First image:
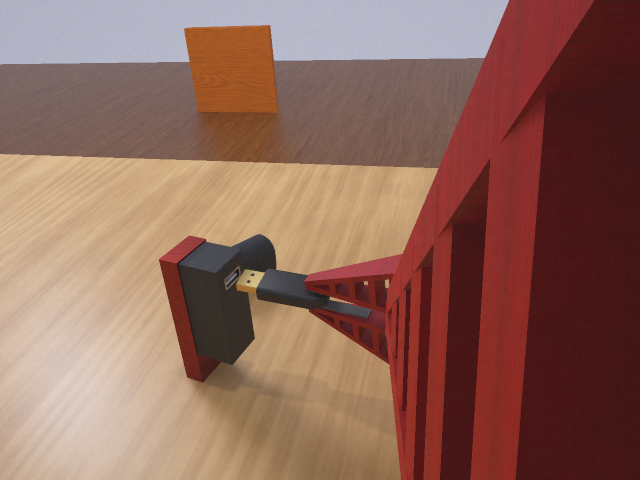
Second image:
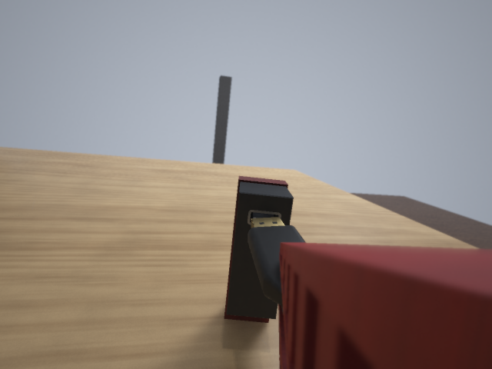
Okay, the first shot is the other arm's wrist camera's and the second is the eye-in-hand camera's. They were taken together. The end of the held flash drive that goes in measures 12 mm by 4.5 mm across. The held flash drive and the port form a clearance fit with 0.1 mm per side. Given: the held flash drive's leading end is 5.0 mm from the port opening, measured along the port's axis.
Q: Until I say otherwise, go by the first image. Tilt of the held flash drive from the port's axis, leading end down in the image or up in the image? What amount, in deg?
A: 3° down
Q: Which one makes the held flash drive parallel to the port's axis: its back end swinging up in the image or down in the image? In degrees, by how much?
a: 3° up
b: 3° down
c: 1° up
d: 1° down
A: b
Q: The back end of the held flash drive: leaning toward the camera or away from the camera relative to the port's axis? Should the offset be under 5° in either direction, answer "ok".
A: Away
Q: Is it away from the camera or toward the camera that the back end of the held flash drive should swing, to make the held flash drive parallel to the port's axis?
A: Toward
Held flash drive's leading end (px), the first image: [240, 279]
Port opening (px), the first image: [232, 277]
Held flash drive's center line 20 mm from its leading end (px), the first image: [277, 286]
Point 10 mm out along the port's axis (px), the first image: [249, 281]
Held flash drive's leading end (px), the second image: [265, 222]
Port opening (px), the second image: [264, 218]
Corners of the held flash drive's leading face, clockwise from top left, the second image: [251, 218], [279, 216], [279, 226], [250, 228]
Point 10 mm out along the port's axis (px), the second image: [266, 226]
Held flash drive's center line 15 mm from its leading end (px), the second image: [273, 239]
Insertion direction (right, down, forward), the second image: [0.00, -0.20, 0.98]
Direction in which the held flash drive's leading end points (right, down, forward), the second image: [-0.14, -0.27, 0.95]
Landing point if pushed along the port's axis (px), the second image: [264, 218]
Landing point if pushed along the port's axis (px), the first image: [232, 277]
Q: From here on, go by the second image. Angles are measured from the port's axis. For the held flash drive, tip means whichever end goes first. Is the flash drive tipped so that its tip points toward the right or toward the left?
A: Its tip points toward the left.
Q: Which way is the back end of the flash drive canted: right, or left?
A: It's canted right.
